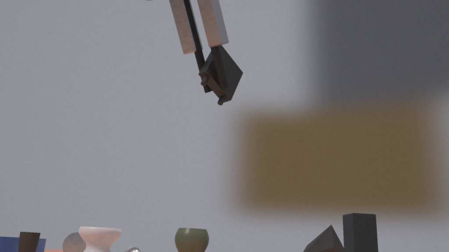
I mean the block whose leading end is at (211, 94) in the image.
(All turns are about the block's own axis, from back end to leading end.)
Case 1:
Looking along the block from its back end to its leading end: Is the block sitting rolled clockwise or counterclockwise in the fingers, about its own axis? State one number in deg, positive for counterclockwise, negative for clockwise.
-9

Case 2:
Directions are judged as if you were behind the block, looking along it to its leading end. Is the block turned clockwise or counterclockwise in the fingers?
clockwise
